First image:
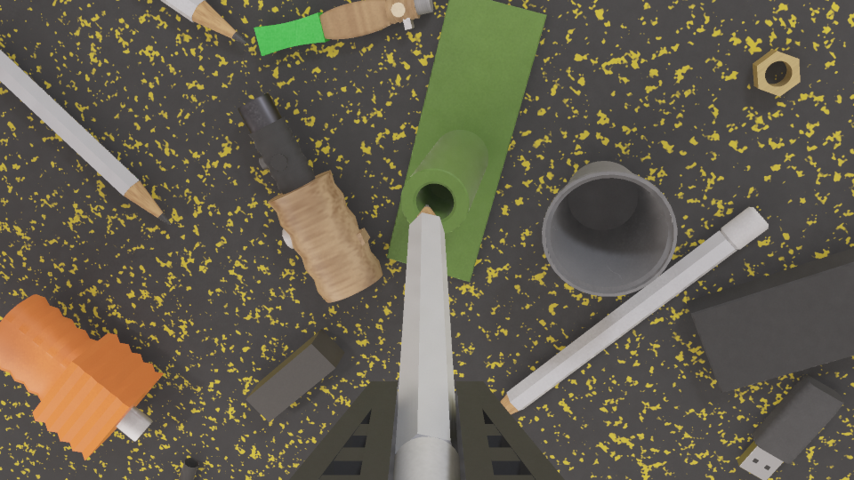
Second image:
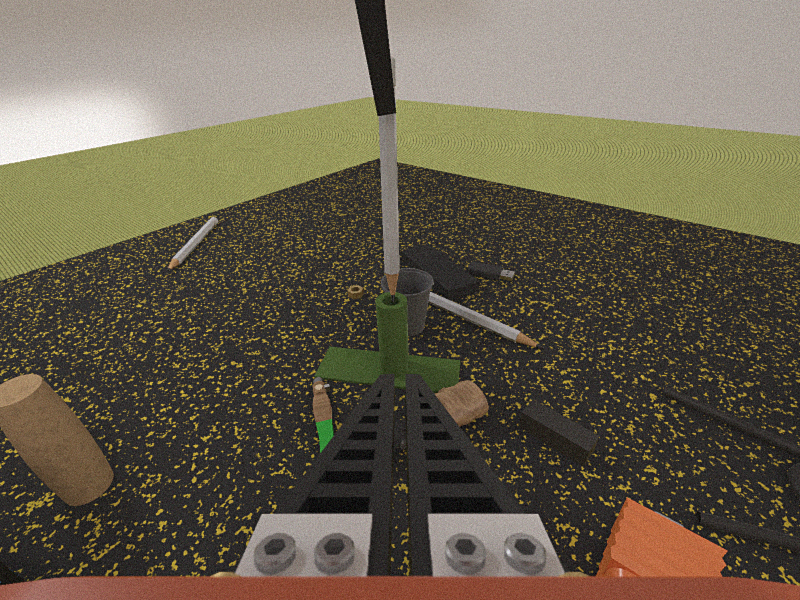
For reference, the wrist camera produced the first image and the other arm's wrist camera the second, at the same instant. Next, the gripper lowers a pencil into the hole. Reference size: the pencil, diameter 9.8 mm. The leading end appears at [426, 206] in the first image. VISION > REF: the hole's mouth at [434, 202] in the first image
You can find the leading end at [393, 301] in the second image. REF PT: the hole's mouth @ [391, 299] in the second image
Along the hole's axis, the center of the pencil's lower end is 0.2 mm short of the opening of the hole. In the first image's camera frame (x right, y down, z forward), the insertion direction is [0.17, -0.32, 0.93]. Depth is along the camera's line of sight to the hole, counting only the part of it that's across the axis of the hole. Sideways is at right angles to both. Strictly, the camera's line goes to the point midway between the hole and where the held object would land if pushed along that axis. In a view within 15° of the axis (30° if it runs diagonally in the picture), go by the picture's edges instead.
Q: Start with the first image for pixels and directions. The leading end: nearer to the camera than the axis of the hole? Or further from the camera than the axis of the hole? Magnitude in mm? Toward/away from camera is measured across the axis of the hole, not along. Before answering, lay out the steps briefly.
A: The first image: leading end at [426, 206], hole at [434, 202]
The second image: leading end at [393, 301], hole at [391, 299]
Let g be the gap along the axis, d the offset away from the first image's camera, and s the offset to the right in the first image
s ≈ -1.4 mm
In the first image it looks 2.0 mm out along the axis: 0.32 g + 0.95 d + 0.01 s = 2.0
In the second image it looks -1.0 mm out along the axis: 0.83 g - 0.27 d + 0.49 s = -1.0
Solving: g = 0.3 mm, d = 2.0 mm
=> 2.0 mm further
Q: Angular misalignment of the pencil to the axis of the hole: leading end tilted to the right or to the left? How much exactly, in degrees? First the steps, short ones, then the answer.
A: Leading end at [426, 206]
50 mm back along its center line: [426, 271]
If it were straight, that would be at [390, 266]
The difference has a component of 33.4 px to the right
At about 4.26 px/mm, that's 33.4 / 4.26 = 7.8 mm
Its rear end leans asin(7.8 / 50) = 9° that way, so its leading end points to the left
=> 9° left
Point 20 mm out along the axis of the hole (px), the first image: [422, 223]
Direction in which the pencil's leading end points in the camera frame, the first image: [0.00, -0.35, 0.94]
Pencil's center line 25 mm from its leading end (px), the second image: [391, 264]
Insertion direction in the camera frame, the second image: [0.03, 0.83, 0.55]
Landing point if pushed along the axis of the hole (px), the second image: [393, 301]
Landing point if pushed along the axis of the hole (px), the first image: [427, 206]
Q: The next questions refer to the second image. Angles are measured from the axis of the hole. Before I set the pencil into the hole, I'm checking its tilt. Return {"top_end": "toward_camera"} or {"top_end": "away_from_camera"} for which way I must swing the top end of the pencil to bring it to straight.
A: {"top_end": "toward_camera"}
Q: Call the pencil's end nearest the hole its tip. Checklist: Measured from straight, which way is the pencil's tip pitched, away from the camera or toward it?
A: The tip is pitched 10° toward the camera.
